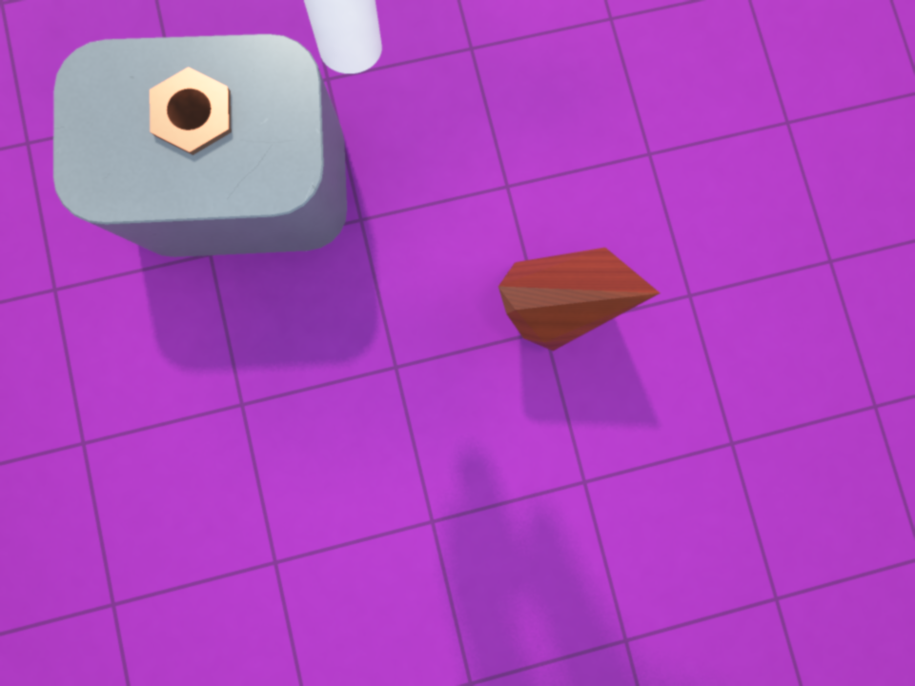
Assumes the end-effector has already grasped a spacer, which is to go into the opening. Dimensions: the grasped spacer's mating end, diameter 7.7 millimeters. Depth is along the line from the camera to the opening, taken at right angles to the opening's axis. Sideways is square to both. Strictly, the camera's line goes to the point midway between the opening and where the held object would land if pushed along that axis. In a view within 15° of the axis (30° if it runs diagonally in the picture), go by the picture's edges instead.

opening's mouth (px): x=189, y=109
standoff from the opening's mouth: 28.7 mm
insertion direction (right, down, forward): [-0.03, 0.09, 1.00]
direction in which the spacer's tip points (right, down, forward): [-0.02, 0.25, 0.97]
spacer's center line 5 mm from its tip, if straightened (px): x=342, y=18
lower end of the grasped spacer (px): x=350, y=47
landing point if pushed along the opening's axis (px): x=378, y=152

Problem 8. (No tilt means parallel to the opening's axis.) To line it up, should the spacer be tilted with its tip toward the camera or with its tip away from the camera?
Tilt it 8° with its tip away from the camera.

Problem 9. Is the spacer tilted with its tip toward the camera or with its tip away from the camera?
It's tilted 8° with its tip toward the camera.
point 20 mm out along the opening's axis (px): x=118, y=32

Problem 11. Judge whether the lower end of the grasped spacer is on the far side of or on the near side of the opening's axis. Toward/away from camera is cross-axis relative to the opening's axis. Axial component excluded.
near side
